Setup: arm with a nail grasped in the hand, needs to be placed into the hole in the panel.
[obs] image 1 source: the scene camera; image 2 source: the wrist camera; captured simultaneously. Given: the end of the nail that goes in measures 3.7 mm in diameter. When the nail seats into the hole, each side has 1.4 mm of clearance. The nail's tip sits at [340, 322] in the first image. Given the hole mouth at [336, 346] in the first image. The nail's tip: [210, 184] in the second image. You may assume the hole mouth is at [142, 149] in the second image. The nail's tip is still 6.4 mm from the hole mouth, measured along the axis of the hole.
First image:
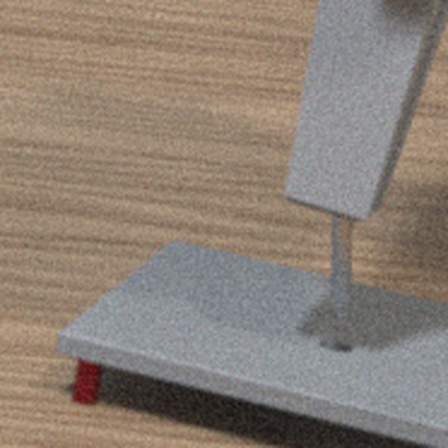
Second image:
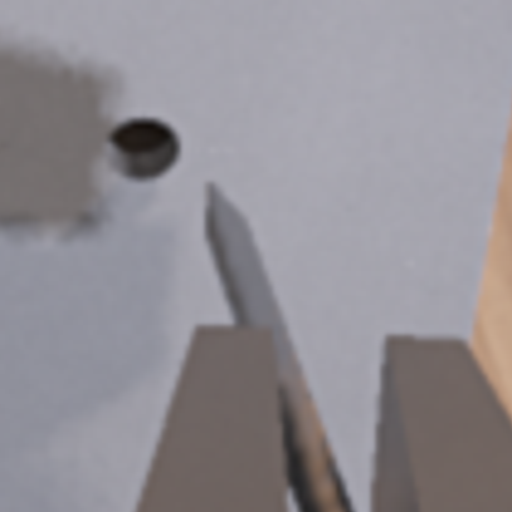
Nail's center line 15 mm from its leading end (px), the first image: [341, 248]
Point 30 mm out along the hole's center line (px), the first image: [360, 196]
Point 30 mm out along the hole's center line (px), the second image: [175, 380]
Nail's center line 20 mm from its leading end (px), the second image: [273, 361]
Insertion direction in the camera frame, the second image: [-0.01, -0.42, 0.91]
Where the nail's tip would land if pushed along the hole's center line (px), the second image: [202, 142]
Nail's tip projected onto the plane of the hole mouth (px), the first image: [335, 354]
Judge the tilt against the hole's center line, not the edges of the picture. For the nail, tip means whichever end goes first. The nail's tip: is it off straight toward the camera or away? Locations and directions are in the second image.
Toward, by 7.6°.
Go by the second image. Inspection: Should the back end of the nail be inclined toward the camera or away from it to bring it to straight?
The back end should be inclined 7.6° toward the camera.
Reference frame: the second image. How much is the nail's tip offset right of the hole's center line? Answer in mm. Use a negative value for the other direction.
5.1
